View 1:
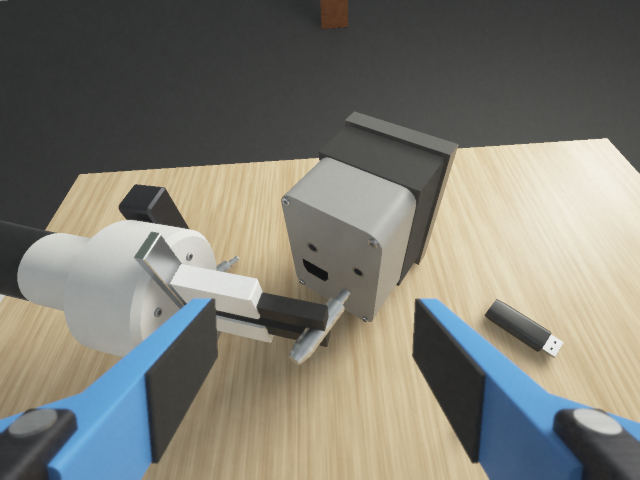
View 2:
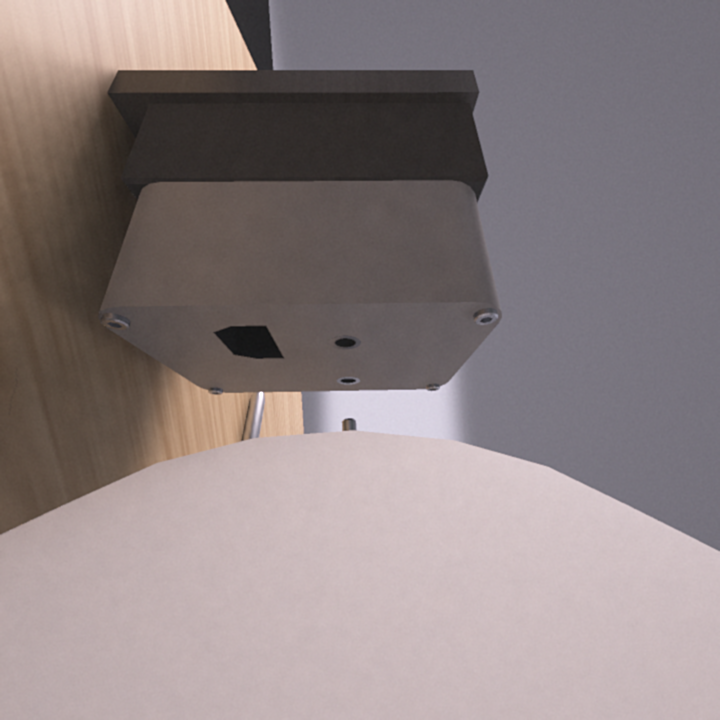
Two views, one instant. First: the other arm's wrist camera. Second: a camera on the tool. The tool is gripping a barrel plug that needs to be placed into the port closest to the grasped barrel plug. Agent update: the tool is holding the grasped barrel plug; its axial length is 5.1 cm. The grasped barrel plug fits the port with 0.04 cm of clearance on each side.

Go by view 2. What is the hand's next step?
Swing the barrel plug's tail end 3° to the left, pivoting on its tip. Shift the barrel plug 1.5 mm nearer to the camera. Then slide it straight in.
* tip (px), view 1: (347, 291)
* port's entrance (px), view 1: (358, 272)
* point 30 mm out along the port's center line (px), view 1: (330, 309)
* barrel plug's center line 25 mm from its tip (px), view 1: (322, 322)
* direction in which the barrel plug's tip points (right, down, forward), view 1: [0.58, -0.63, 0.52]
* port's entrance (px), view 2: (348, 380)
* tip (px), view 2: (348, 419)
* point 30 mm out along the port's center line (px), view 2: (348, 460)
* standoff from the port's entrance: 14.9 mm
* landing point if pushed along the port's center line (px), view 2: (348, 381)
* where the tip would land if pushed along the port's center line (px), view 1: (360, 273)
